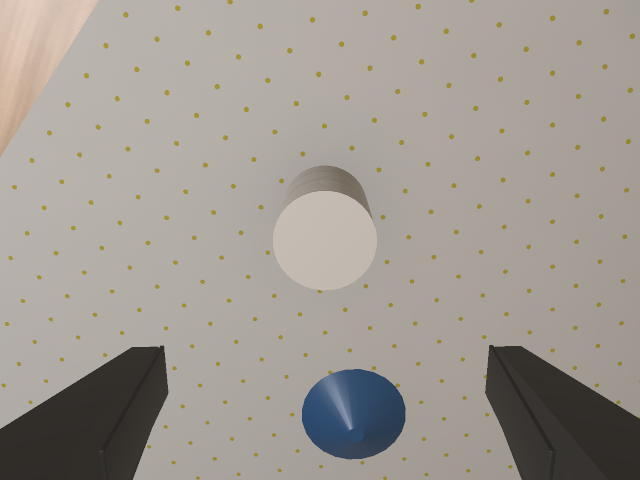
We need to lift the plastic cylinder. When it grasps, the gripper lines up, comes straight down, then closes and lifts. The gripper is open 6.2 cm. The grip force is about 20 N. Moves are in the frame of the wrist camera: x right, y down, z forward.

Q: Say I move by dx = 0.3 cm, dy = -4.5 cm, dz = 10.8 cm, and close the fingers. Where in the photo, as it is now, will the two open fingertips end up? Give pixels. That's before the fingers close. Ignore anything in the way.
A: (250, 187) and (414, 186)

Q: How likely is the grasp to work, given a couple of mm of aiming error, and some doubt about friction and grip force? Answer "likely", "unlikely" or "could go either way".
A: unlikely

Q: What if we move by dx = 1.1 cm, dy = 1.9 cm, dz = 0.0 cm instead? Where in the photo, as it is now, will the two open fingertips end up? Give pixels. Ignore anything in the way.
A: (222, 467) and (542, 467)

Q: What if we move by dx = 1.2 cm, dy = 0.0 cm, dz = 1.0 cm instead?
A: (237, 359) and (532, 358)

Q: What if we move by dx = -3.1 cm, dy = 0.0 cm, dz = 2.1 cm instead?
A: (56, 349) and (326, 349)

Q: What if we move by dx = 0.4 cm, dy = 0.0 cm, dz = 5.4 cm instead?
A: (230, 327) and (447, 327)

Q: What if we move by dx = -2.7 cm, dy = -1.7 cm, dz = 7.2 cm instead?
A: (139, 265) and (335, 264)

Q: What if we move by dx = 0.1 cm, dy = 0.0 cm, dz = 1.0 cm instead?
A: (186, 359) and (480, 358)
